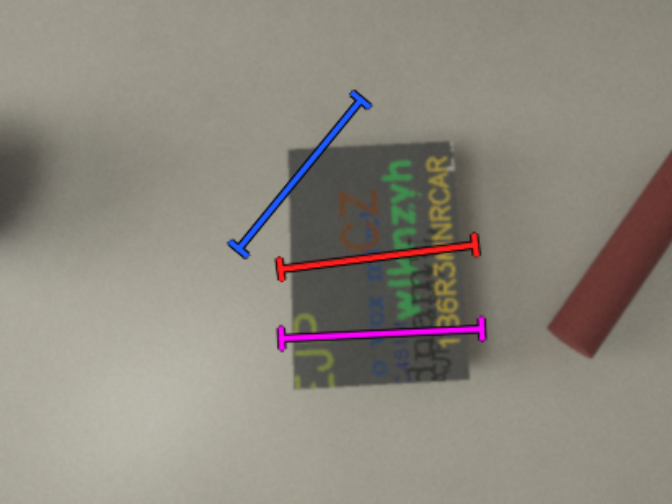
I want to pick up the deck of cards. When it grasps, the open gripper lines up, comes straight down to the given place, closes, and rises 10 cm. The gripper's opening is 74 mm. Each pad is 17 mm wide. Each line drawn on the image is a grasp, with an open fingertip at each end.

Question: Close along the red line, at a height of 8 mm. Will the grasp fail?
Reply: No.
